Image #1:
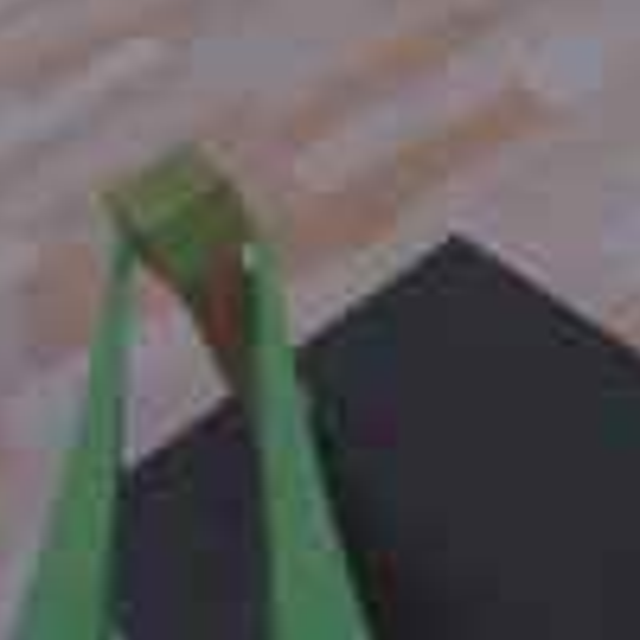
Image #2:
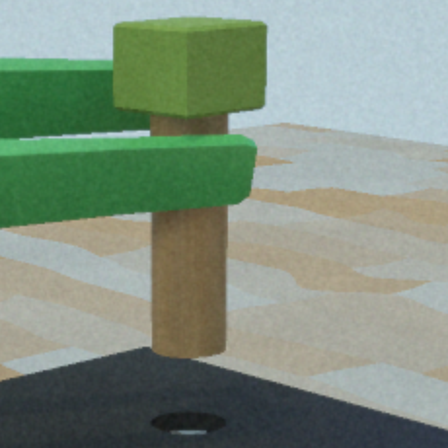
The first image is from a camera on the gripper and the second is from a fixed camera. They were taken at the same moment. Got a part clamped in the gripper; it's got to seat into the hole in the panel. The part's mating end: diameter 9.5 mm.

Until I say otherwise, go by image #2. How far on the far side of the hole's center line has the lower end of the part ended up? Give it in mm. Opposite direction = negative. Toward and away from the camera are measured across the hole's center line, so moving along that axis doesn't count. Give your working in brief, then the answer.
Image #2: tip at (188, 348), hole at (188, 422)
Image #1: tip at (279, 413), hole at (305, 465)
Let g be the gap along the axis, d the offset away from image #2's camera, and s the offset to the right in image #2
s ≈ 0.0 mm
In image #2 it looks 9.4 mm out along the axis: 0.96 g + 0.3 d = 9.4
In image #1 it looks 0.0 mm across the axis (right is positive): -0.85 d + 0.52 s = 0.0
Solving: g = 9.8 mm, d = 0.0 mm
Final answer: 0.0
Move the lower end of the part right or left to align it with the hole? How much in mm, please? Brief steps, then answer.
Tip at (188, 348), hole at (188, 422)
Gap along the axis ≈ 9.8 mm
Pushed straight in, it lands at (188, 422)
Its miss has a component of 0.2 px right
Scale that way ≈ 7.76 px/mm
Offset = 0.2 / 7.76 = 0.0 mm
Final answer: 0.0 mm
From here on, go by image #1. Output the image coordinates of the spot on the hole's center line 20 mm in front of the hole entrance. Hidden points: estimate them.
(251, 358)
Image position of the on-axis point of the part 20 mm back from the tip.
(223, 302)
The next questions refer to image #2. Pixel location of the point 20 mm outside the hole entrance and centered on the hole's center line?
(188, 268)
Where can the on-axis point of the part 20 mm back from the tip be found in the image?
(189, 189)
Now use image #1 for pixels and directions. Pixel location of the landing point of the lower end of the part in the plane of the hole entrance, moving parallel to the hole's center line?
(305, 465)
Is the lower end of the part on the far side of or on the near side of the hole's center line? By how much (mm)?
0.0 mm
